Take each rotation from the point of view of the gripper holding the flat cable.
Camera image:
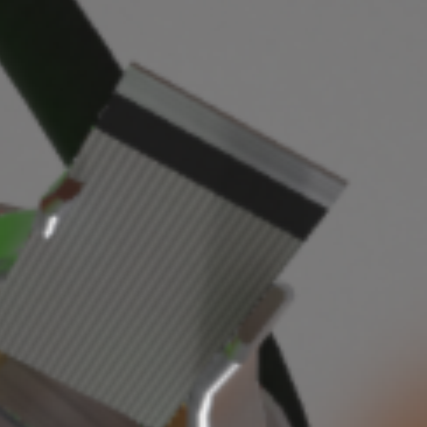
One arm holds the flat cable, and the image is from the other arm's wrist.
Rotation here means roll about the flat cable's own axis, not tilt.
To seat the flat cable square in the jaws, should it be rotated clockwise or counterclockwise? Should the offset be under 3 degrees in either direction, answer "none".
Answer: Counterclockwise
